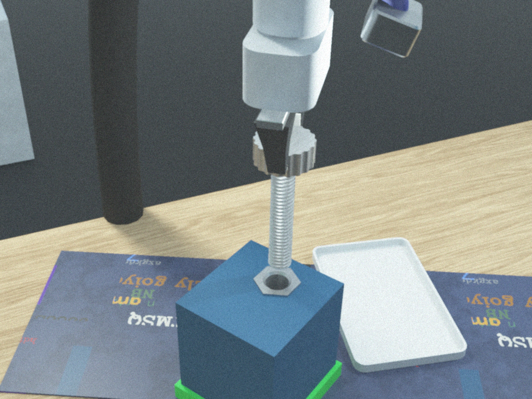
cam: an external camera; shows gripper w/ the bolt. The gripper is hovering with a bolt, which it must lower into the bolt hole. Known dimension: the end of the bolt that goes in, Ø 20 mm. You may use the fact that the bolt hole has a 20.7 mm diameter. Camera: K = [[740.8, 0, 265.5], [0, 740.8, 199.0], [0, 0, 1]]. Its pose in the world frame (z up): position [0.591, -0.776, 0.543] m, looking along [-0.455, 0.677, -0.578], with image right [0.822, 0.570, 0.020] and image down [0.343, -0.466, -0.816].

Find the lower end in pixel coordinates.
[279, 262]
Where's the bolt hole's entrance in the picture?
[277, 280]
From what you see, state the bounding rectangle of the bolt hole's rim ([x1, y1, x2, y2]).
[265, 272, 289, 288]
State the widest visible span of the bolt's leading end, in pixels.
21 px
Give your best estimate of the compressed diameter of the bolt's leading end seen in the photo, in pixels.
14 px
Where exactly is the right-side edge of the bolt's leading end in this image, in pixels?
[290, 263]
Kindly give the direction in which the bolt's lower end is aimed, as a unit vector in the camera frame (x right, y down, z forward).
[-0.02, 0.82, 0.58]
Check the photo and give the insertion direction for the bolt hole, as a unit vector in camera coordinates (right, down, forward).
[-0.02, 0.82, 0.58]
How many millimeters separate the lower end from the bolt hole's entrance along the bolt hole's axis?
15 mm
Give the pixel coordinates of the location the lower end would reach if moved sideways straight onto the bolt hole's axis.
[277, 267]
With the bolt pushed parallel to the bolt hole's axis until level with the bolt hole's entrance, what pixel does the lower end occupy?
[279, 275]
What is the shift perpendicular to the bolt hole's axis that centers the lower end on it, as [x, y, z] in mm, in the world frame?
[1.9, -6.2, 0.0]
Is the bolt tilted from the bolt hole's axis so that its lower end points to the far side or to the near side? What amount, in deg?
0°
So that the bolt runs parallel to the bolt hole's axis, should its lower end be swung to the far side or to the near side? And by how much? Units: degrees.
0°
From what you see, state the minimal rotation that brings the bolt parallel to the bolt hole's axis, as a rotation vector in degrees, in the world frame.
[0, 0, 0]
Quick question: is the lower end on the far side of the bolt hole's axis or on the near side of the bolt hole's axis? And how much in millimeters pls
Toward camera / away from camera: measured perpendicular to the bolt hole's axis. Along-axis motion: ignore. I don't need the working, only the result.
far side, 6 mm
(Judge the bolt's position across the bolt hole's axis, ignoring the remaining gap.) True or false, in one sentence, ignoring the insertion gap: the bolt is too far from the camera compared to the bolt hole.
True, it is too far from the camera.
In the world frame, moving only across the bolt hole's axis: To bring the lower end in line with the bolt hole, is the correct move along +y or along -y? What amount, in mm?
-y, 6 mm
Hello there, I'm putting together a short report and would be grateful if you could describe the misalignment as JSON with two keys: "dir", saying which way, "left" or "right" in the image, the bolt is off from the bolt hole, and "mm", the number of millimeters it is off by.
{"dir": "right", "mm": 2}
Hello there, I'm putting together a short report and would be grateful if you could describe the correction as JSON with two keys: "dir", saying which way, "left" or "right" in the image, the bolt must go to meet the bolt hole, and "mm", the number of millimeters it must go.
{"dir": "left", "mm": 2}
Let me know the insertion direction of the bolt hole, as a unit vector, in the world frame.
[0.00, 0.00, -1.00]
